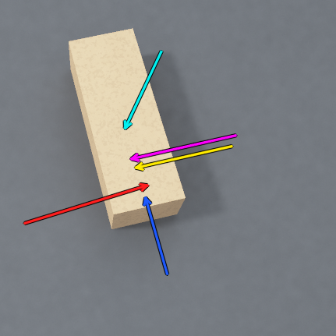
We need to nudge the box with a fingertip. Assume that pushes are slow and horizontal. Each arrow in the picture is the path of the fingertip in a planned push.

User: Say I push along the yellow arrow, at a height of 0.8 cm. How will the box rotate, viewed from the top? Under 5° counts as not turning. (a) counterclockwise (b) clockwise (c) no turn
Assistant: b
